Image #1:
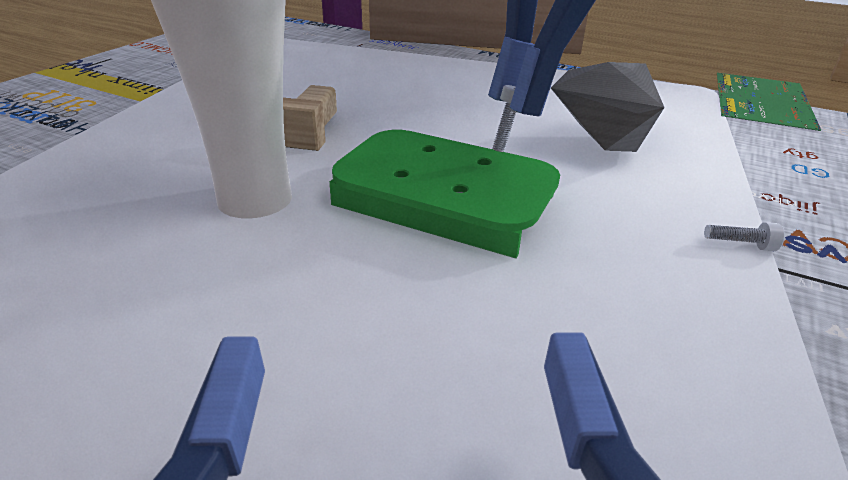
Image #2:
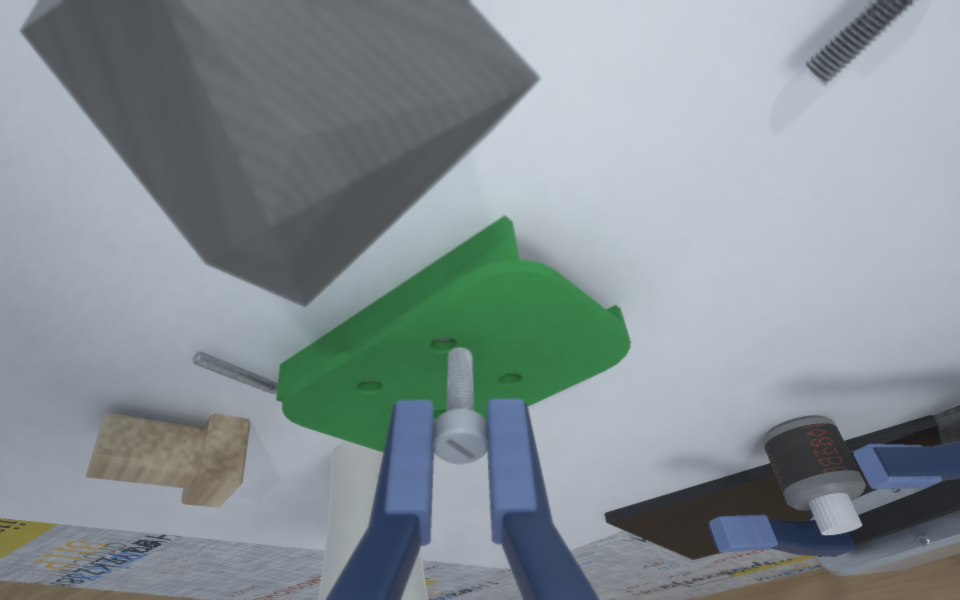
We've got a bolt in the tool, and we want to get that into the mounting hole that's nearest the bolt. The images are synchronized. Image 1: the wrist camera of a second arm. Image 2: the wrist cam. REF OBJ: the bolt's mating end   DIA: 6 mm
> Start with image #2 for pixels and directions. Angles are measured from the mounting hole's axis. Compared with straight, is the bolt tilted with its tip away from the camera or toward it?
It's tilted with its tip away from the camera.
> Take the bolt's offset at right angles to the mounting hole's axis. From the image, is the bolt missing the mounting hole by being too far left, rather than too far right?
No
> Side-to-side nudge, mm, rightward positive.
-3.8 mm
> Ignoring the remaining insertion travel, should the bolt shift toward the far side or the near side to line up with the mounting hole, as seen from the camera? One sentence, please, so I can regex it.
It should shift toward the far side.
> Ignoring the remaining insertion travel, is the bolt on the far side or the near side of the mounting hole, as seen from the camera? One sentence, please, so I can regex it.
It is on the near side.
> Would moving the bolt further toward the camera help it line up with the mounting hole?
No
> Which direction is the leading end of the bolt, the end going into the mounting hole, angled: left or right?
right
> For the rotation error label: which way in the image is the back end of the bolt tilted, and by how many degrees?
Left, 3.9°
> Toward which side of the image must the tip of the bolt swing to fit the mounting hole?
Left
